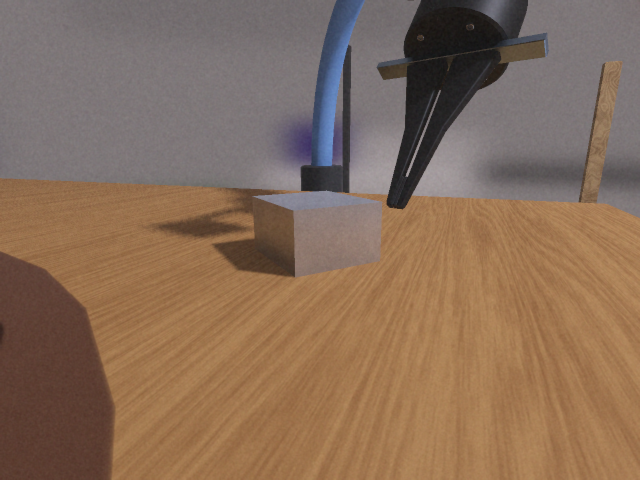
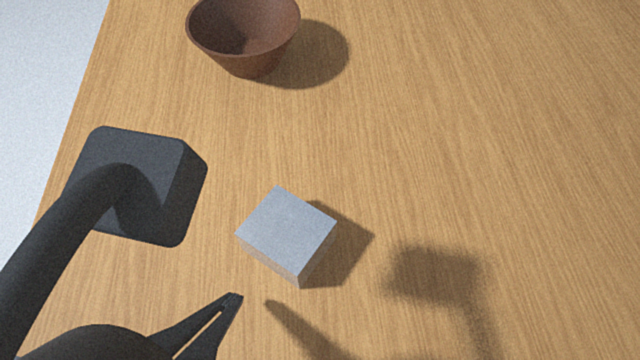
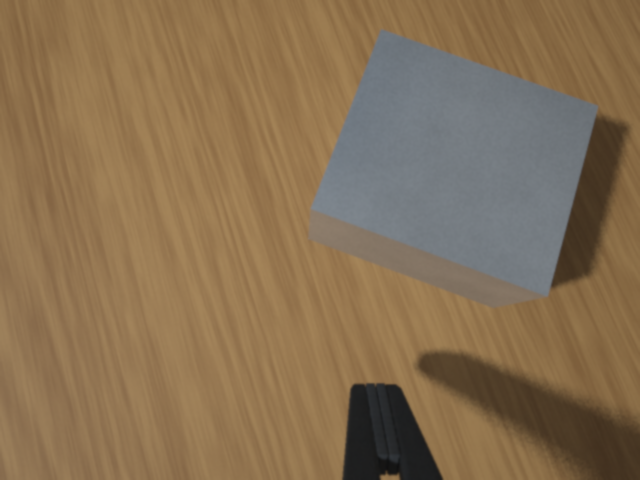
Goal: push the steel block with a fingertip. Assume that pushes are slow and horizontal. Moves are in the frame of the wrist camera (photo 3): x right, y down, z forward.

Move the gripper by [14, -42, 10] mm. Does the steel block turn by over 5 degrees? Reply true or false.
false
